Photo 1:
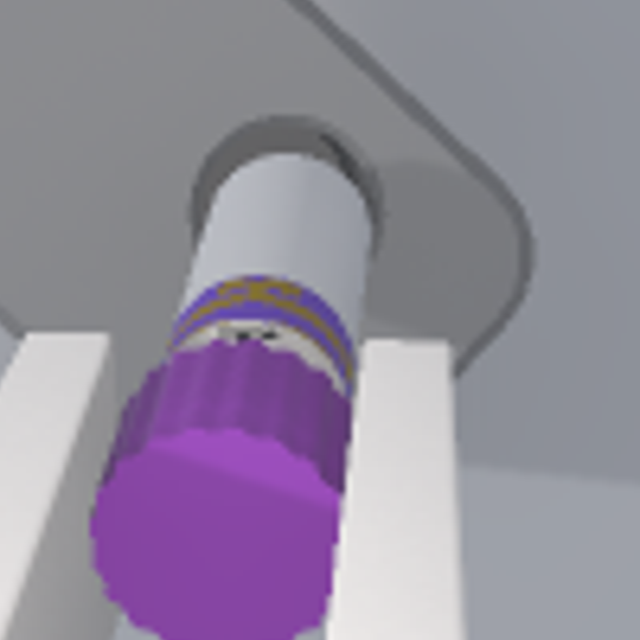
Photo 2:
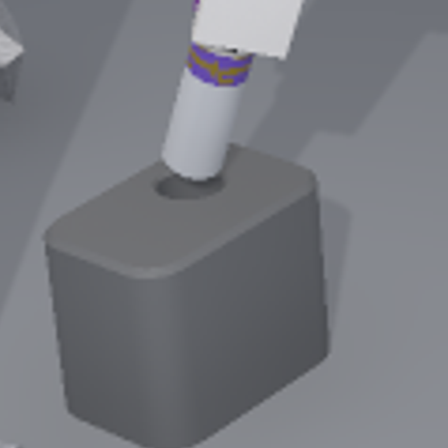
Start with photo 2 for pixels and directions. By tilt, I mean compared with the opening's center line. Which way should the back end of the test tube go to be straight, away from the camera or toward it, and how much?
Away from the camera, 10.7 degrees.

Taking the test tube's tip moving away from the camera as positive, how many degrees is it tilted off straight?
10.7°

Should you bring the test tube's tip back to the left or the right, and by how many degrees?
The right, 17.0°
